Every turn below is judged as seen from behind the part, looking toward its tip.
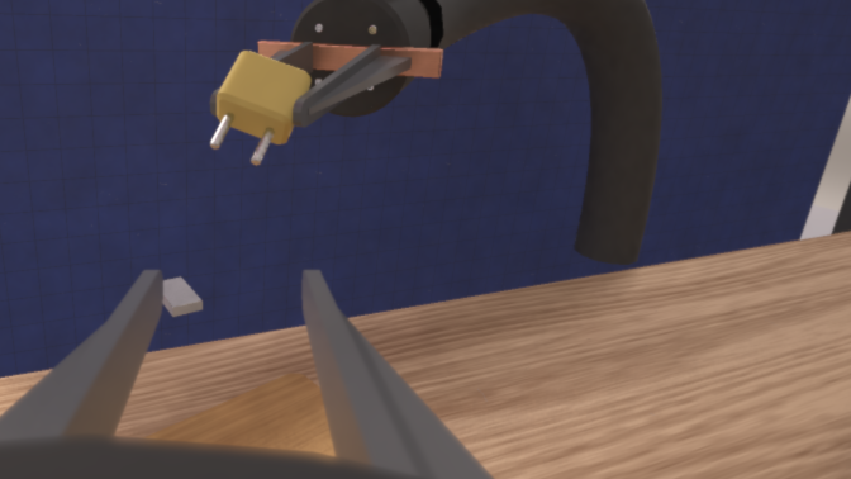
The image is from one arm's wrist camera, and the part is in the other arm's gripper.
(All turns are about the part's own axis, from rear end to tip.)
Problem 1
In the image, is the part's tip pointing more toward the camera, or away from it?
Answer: Toward

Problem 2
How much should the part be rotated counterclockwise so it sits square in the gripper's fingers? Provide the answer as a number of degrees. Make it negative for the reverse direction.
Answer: -22.1
